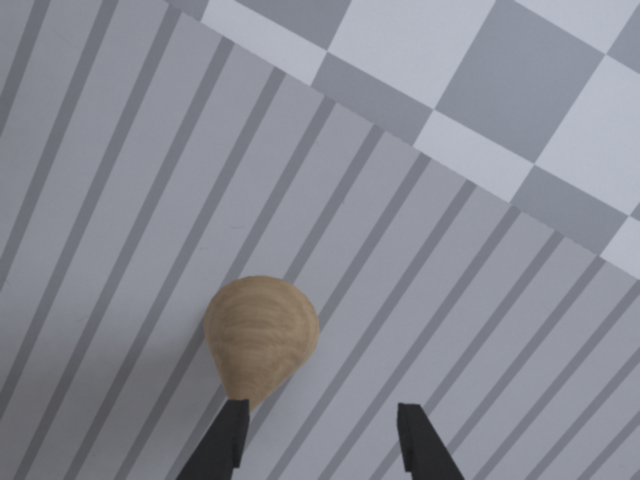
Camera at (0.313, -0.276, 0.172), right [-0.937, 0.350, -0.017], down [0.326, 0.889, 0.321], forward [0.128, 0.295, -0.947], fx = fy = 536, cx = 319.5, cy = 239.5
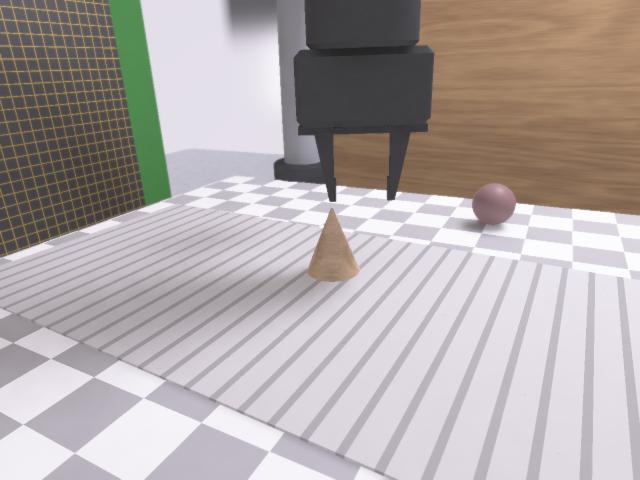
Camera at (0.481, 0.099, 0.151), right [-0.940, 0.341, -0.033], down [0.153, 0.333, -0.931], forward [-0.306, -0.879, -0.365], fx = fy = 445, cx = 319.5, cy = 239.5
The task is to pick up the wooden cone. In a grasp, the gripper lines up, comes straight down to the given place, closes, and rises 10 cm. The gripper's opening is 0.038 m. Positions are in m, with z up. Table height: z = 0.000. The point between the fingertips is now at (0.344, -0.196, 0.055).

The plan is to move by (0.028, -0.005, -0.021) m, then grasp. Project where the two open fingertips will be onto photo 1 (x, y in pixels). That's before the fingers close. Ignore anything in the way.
(167, 380) and (293, 383)

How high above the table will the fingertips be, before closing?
0.034 m

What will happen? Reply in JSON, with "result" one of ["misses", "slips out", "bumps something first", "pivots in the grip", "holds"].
{"result": "holds"}

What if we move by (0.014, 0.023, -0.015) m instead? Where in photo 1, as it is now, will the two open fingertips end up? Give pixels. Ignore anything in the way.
(243, 452) and (370, 455)

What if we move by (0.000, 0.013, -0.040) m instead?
(281, 365) and (394, 368)

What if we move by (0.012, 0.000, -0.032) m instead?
(228, 358) and (348, 361)

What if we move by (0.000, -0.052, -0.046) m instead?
(206, 186) and (328, 188)

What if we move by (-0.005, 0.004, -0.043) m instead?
(286, 335) and (399, 337)
